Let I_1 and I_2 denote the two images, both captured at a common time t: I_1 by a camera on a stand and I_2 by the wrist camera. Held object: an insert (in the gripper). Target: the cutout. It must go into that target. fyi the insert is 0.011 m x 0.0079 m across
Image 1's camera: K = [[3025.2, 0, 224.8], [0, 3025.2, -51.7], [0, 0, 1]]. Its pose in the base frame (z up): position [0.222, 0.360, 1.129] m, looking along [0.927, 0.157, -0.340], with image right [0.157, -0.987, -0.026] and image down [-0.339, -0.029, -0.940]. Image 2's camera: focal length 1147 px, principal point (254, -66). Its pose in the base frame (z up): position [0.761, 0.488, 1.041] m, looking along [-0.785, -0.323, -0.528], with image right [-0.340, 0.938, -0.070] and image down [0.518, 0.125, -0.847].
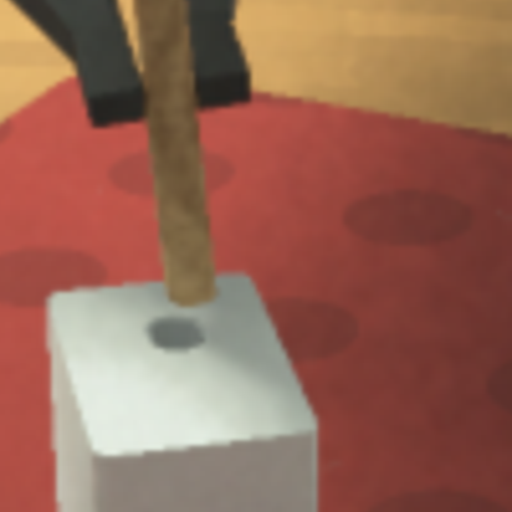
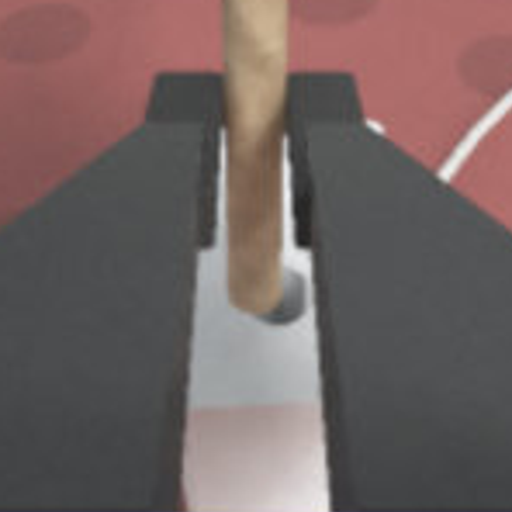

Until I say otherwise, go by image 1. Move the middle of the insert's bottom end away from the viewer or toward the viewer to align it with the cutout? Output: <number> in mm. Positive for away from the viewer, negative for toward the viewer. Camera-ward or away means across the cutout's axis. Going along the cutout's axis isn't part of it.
-3.6

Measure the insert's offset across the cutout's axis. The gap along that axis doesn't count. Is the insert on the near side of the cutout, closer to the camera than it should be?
No

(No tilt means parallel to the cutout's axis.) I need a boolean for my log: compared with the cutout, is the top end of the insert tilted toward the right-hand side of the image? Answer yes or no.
no

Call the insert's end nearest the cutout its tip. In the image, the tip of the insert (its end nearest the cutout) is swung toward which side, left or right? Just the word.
right

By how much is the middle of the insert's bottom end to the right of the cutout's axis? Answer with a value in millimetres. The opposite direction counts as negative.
2.6

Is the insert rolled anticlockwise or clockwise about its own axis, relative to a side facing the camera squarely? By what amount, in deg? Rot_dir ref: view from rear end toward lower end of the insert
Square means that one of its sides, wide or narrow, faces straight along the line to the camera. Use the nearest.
Can't tell exactly from this view: probably between 11 degrees clockwise and 25 degrees anticlockwise. I'd look again from closer, or from another side.
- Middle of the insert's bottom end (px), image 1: (191, 291)
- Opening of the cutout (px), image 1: (176, 332)
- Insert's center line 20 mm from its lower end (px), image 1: (178, 178)
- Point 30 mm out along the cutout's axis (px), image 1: (170, 162)
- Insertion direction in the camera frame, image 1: [0.03, 0.94, 0.34]
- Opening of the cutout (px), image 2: (278, 291)
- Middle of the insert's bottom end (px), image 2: (254, 283)
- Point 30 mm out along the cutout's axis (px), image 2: (265, 141)
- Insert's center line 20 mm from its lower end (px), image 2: (254, 182)
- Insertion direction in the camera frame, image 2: [0.07, 0.85, 0.53]
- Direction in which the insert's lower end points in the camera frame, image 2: [0.00, 0.85, 0.53]
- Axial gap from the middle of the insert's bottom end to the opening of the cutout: 5.6 mm
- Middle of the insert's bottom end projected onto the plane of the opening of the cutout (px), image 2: (257, 309)
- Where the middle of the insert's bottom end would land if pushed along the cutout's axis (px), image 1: (192, 322)

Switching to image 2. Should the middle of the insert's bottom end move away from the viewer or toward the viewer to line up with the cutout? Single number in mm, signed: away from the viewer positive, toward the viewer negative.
2.9
